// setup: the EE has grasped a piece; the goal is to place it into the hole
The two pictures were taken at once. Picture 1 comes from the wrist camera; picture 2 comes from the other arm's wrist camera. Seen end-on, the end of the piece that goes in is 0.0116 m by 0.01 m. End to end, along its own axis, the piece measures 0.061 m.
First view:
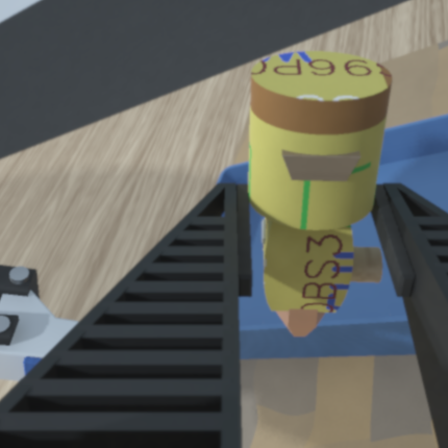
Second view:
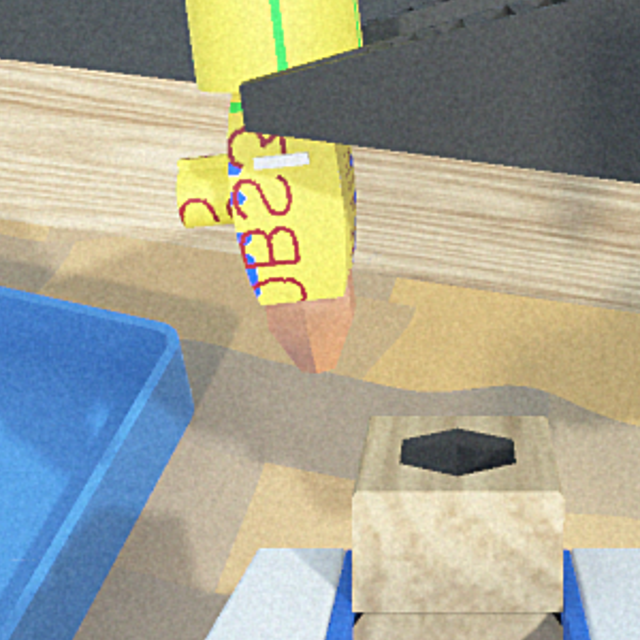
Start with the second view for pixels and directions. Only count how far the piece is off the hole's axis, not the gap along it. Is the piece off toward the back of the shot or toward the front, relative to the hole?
Toward the back

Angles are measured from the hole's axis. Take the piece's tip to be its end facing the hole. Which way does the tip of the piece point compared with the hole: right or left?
Right

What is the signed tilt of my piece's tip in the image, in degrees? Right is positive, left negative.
6.3°

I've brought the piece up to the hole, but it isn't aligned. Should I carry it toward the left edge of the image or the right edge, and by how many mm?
The right edge, 15.2 mm

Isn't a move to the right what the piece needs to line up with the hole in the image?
Yes

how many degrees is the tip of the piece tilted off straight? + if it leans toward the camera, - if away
-2.8°
